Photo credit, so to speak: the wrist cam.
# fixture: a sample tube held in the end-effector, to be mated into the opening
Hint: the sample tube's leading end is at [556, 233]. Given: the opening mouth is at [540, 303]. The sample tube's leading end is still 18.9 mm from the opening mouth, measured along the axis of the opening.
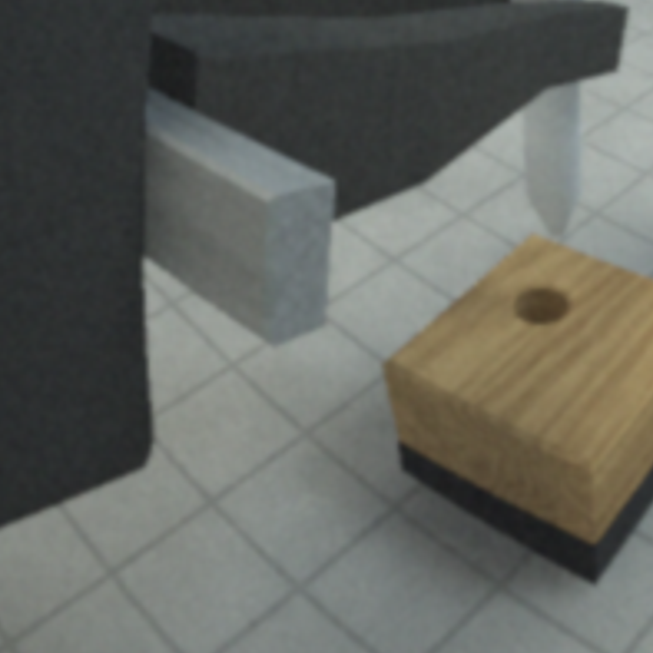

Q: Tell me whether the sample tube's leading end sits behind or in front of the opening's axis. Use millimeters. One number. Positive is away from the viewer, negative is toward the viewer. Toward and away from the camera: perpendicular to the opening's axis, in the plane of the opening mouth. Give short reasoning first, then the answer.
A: Leading end at [556, 233], opening at [540, 303]
Gap along the axis ≈ 18.9 mm
Pushed straight in, it lands at [558, 296]
Its miss has a component of 6.5 px away from the viewer
Scale that way ≈ 2.71 px/mm
Offset = 6.5 / 2.71 = 2.4 mm
Final answer: 2.4

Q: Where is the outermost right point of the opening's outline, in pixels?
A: [568, 302]

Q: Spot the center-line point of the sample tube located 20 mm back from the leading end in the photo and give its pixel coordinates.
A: [552, 158]

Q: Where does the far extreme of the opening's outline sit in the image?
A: [539, 285]

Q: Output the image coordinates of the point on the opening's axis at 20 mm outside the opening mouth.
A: [537, 236]
